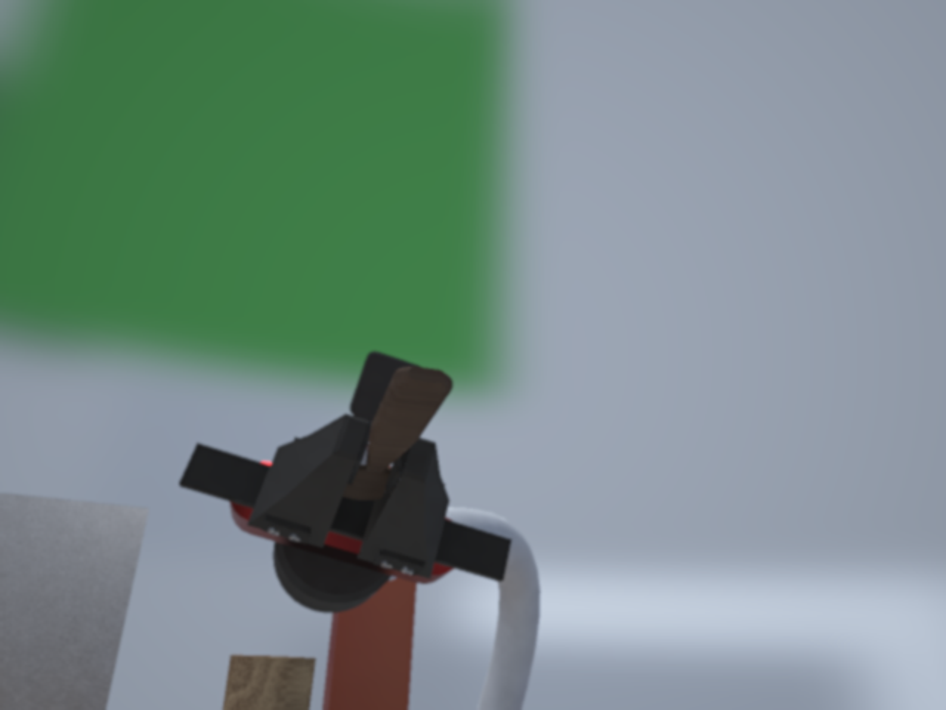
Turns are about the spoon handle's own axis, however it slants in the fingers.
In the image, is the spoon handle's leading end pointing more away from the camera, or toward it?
Toward

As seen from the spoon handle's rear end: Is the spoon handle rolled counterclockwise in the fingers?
No

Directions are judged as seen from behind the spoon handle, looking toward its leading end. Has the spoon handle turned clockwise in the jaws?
Yes
